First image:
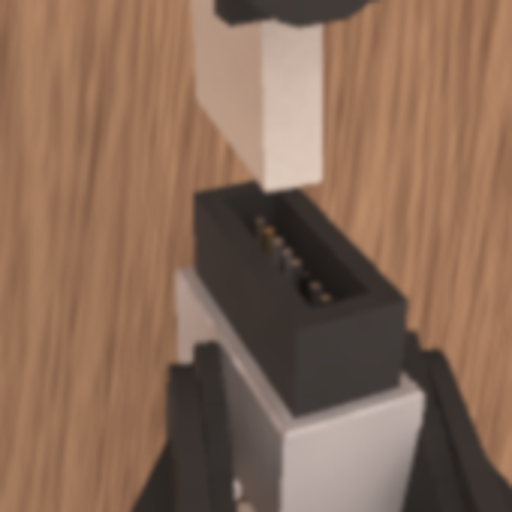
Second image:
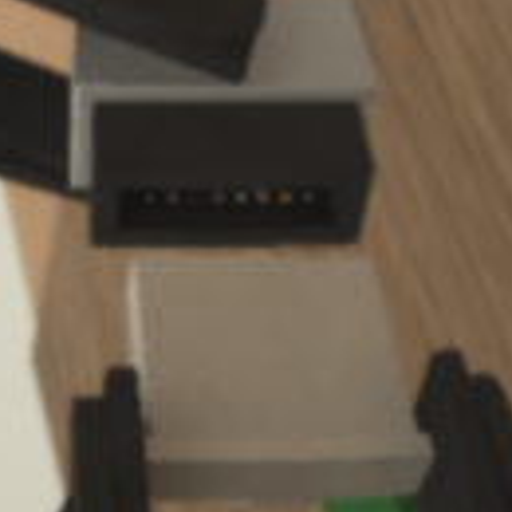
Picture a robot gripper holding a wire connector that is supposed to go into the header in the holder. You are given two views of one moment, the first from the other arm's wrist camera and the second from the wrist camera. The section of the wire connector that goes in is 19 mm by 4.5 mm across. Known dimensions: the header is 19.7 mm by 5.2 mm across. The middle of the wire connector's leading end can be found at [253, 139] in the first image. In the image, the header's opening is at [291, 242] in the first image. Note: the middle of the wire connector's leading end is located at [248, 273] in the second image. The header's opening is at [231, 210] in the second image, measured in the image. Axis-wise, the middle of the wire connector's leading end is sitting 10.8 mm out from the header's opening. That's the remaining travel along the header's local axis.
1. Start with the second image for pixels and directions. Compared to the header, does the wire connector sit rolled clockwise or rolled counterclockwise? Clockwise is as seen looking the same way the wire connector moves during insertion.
clockwise

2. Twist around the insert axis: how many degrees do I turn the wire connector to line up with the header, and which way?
4°, counterclockwise
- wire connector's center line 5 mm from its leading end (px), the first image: [252, 82]
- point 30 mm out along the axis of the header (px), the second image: [269, 494]

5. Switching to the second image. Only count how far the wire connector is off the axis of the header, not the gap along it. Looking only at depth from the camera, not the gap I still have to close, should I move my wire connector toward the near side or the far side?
Toward the far side.

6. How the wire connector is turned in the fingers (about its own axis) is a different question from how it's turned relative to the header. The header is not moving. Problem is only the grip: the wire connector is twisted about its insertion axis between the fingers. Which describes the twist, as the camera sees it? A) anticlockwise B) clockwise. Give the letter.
B
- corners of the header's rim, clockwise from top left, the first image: [222, 198], [273, 187], [370, 292], [311, 308]
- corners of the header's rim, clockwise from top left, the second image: [119, 188], [347, 186], [338, 228], [116, 231]
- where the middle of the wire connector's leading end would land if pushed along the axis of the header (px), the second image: [235, 181]
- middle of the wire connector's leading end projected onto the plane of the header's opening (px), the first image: [254, 251]

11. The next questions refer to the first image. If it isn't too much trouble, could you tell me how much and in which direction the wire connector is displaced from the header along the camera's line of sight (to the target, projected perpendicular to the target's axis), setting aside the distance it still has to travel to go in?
1.4 mm toward the camera

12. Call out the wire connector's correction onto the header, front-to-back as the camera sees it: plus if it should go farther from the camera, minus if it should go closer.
+1.4 mm
